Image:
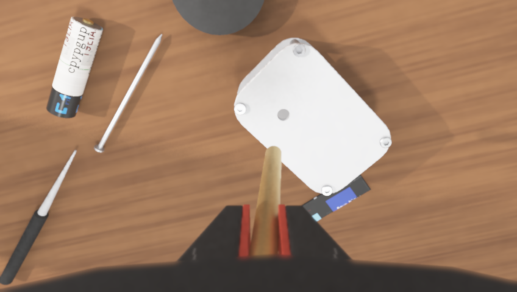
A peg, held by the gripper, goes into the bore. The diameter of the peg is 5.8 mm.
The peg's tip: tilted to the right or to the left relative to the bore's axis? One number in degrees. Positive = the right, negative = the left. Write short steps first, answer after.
Tip at (273, 152)
50 mm back along its center line: (266, 227)
If it were straight, that would be at (280, 240)
The difference has a component of 12.5 px to the left
At about 4.45 px/mm, that's 12.5 / 4.45 = 2.8 mm
Its rear end leans asin(2.8 / 50) = 3° that way, so its tip points to the right
Answer: 3

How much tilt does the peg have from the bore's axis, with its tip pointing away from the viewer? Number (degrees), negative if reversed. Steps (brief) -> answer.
If it were straight, the peg would be seen about 24° from end-on
It's seen about 20° from end-on
Its rear end leans 24 - 20 = 4° toward the viewer, so its tip points away from the viewer
Answer: 4

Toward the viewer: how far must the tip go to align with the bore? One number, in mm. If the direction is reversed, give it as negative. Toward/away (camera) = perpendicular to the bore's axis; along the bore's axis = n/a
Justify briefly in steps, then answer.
Tip at (273, 152), bore at (283, 114)
Gap along the axis ≈ 45.5 mm
Pushed straight in, it lands at (270, 114)
Its miss has a component of 2.1 px toward the viewer
Scale that way ≈ 2.01 px/mm
Offset = 2.1 / 2.01 = 1.0 mm
Answer: -1.0

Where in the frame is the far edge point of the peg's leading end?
(274, 158)

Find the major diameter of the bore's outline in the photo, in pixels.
13 px

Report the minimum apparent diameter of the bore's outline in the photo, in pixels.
12 px

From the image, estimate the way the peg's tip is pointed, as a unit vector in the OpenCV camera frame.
[0.07, -0.32, 0.95]
